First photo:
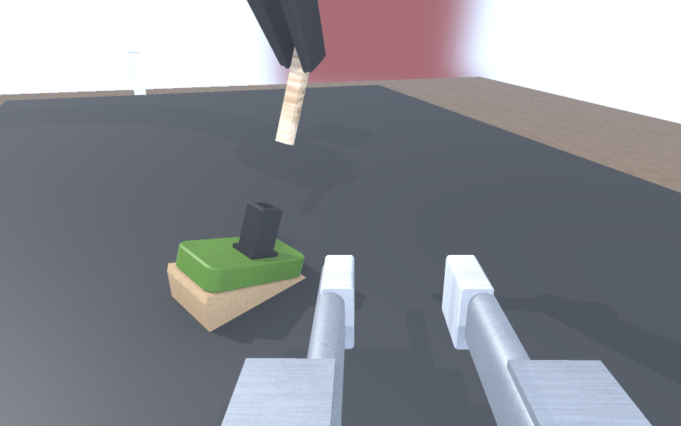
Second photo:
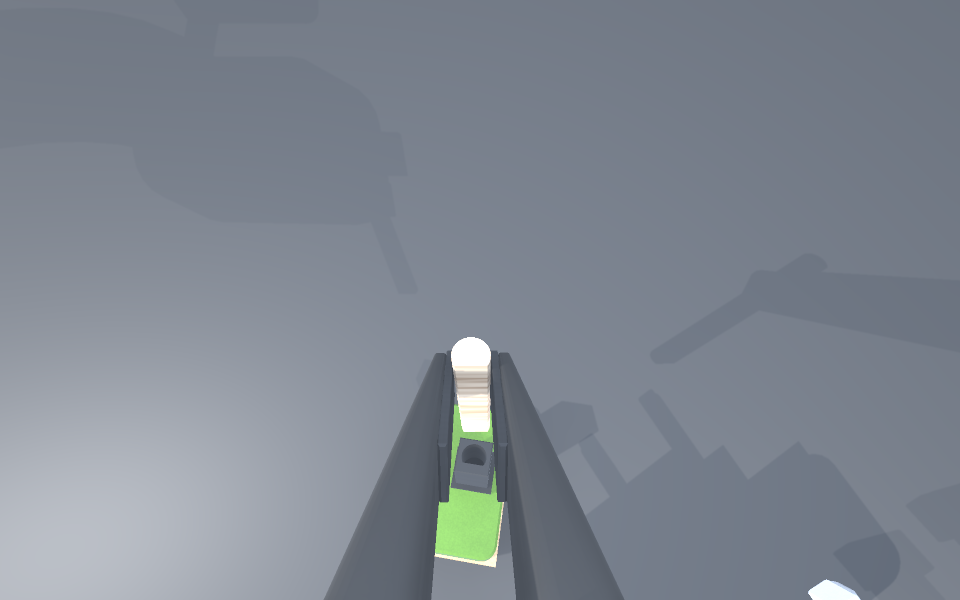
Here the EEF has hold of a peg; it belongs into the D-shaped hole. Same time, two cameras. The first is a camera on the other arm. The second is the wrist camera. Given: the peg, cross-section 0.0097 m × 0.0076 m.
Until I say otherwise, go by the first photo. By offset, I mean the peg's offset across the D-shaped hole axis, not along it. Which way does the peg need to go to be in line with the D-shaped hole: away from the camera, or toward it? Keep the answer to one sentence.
It needs to go toward the camera.
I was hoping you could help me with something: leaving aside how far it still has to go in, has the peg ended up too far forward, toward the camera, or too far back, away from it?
back
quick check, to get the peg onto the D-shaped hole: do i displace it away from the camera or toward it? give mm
toward the camera, 2.2 mm
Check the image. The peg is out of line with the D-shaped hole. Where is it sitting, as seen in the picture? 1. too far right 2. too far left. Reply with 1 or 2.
1
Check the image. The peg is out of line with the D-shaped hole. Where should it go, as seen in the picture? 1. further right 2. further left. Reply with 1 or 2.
2
